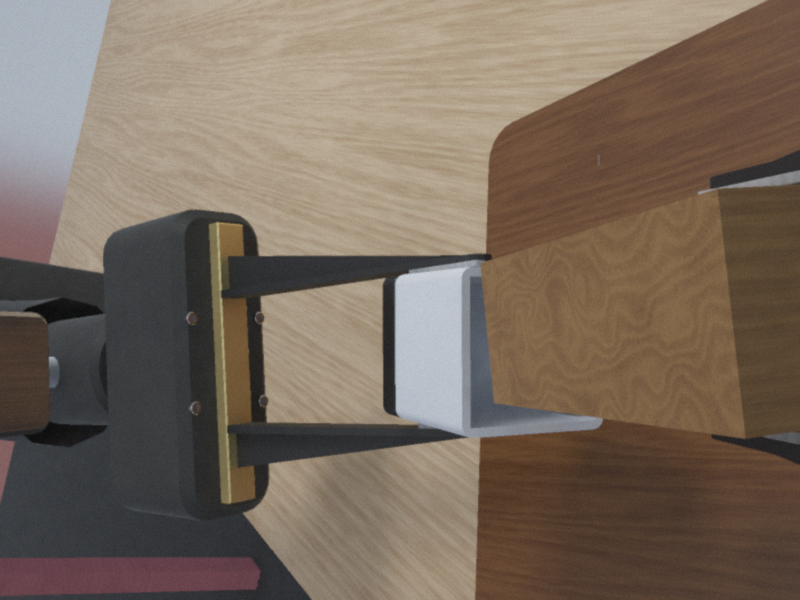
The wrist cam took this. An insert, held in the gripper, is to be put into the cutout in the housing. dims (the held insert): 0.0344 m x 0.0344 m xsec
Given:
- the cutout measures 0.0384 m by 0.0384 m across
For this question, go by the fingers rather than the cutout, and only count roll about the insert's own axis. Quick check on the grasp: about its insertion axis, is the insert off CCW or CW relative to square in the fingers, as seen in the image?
CCW
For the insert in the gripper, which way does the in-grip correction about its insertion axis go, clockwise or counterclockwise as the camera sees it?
clockwise
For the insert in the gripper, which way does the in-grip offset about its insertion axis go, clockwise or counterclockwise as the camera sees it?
counterclockwise
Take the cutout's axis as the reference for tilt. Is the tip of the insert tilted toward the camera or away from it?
away
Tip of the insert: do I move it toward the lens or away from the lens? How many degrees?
Toward the lens, 9°
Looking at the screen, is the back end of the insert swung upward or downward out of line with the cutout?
upward
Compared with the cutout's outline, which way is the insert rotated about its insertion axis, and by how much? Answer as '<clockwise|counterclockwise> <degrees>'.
counterclockwise 4
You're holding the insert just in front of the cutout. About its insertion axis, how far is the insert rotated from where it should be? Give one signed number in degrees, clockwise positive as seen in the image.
-4°
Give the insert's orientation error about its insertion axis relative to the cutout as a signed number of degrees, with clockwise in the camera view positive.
-4°
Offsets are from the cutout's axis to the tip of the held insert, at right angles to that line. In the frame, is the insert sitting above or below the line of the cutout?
Above
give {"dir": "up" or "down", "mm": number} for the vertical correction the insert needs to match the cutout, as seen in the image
{"dir": "down", "mm": 6.3}
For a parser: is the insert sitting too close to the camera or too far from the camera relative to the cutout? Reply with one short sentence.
It is too close to the camera.
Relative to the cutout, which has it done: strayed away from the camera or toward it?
toward
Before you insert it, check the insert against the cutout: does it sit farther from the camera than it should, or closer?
Closer
